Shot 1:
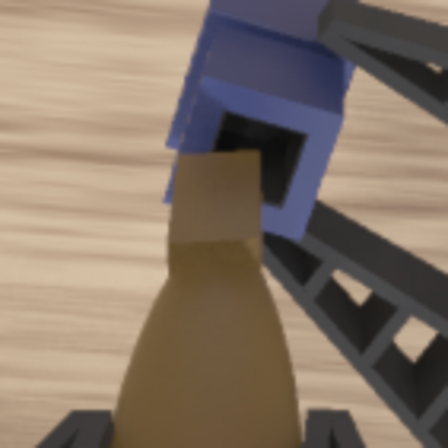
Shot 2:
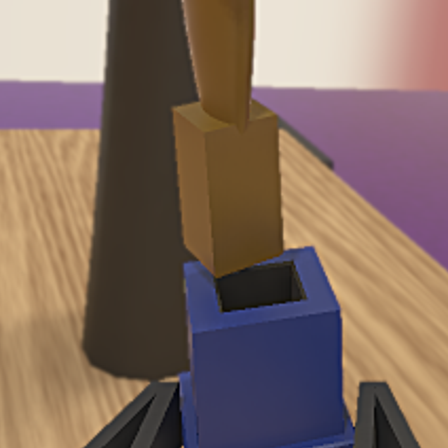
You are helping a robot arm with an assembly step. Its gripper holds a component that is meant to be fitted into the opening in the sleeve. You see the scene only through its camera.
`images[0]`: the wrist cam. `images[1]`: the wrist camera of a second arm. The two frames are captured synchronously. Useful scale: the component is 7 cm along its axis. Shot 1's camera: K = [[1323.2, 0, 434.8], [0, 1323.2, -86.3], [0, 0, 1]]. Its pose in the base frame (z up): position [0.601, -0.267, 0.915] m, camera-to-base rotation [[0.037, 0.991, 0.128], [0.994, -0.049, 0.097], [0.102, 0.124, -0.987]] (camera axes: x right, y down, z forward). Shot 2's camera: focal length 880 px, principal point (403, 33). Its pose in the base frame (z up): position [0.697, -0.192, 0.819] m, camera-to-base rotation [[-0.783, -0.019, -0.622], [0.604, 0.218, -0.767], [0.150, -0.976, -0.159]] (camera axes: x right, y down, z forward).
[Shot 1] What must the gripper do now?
Tilt the component's back end 4° left, pivoting on its tip. Twist it 19° clockwise, as seen from its back end. Move the component 0.3 cm right and 0.2 cm toward the camera. Then guide it straight in.
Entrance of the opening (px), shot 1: (253, 160)
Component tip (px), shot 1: (220, 186)
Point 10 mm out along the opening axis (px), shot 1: (246, 204)
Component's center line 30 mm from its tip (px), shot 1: (209, 362)
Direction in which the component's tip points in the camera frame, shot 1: [-0.12, -0.32, 0.94]
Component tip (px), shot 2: (233, 251)
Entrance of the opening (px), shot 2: (258, 285)
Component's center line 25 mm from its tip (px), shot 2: (220, 47)
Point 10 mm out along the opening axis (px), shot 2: (255, 204)
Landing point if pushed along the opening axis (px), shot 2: (235, 277)
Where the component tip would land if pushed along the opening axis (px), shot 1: (223, 172)
